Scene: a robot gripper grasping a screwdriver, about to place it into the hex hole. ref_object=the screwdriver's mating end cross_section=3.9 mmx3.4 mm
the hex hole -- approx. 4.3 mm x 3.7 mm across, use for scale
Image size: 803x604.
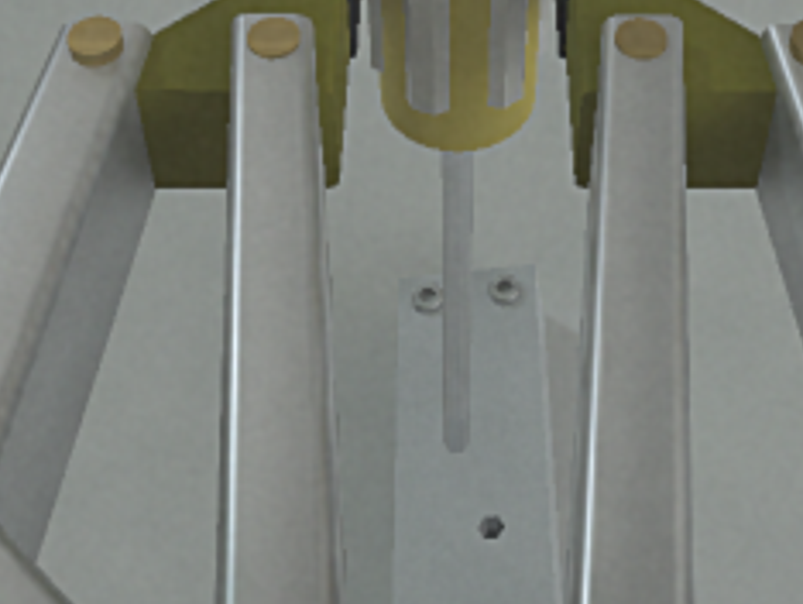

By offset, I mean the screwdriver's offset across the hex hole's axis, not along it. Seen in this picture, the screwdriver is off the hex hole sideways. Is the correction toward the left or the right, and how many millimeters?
Toward the right, 2 mm
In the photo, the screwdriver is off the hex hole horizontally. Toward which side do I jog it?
The right side
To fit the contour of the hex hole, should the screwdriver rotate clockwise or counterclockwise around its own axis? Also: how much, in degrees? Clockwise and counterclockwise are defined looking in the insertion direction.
Can't tell exactly from this view: probably between 4 degrees clockwise and 31 degrees counterclockwise. A closer look or another angle would help.
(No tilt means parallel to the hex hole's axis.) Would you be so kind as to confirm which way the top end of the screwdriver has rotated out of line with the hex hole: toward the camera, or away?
Toward
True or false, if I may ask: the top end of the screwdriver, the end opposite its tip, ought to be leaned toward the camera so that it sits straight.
False
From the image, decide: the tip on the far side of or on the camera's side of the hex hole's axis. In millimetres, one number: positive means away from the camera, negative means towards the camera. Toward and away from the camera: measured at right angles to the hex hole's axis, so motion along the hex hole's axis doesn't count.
4
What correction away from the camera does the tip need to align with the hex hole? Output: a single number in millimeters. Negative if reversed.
-4
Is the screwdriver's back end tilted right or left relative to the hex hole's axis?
Right
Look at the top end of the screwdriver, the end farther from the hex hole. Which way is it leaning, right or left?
Right
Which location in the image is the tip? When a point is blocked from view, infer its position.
[456, 443]
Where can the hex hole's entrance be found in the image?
[491, 527]
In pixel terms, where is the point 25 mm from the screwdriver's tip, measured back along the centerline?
[456, 351]
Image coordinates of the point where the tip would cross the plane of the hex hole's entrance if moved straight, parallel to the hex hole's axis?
[474, 506]
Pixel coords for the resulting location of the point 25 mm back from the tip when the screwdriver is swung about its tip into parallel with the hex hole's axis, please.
[430, 350]
